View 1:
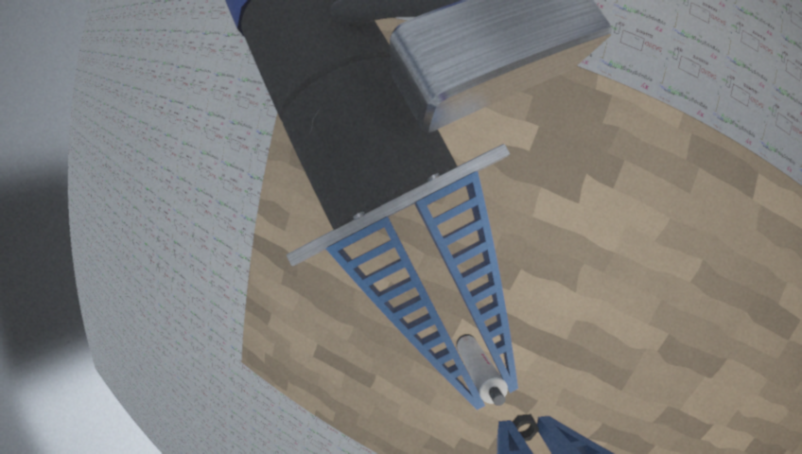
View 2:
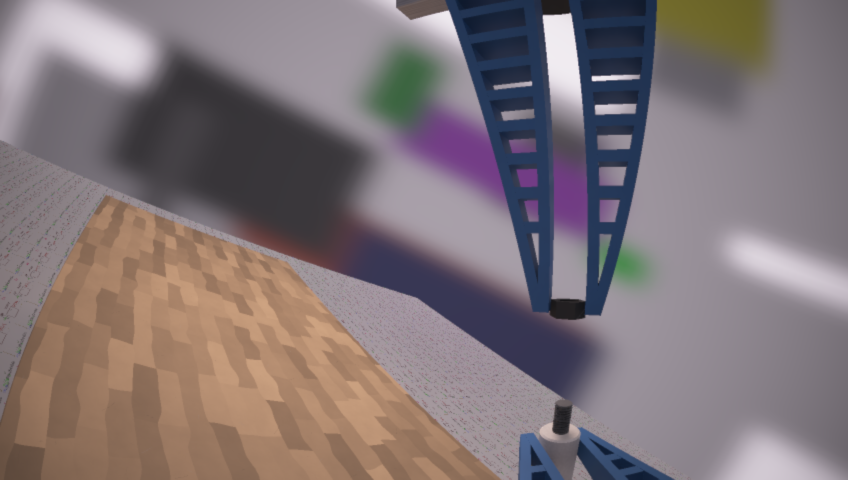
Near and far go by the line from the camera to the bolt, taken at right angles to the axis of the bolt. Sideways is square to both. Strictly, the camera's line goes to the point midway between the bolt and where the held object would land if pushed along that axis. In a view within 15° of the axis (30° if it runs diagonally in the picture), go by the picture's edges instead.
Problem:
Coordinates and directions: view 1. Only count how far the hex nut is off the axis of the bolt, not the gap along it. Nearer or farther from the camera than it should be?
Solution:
nearer

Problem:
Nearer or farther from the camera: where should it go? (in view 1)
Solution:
farther

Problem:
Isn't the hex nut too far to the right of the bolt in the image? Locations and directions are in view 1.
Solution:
Yes

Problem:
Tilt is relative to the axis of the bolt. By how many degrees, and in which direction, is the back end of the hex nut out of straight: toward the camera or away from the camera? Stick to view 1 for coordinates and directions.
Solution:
4°, away from the camera

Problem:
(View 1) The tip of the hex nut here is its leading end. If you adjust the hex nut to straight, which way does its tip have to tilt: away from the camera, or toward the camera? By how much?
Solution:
Away from the camera, 4 degrees
